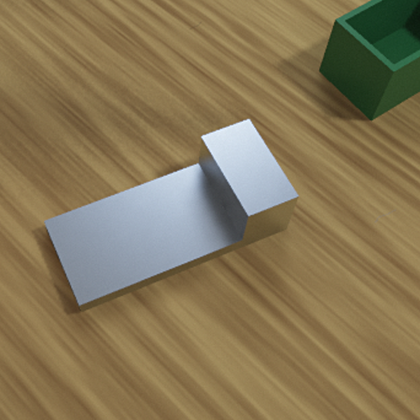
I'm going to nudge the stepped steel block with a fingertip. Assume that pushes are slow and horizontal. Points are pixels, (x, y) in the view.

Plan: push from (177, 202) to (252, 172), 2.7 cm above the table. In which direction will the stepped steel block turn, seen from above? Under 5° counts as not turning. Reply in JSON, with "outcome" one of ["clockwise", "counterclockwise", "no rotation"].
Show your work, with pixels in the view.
In the view, it goes mostly right.
The center of mass is at (197, 207). Projected to the push's height, it's at (198, 194).
The push's line passes through the center of mass.
Pushing right, through the center of mass, slides it with almost no turn.
Answer: {"outcome": "no rotation"}
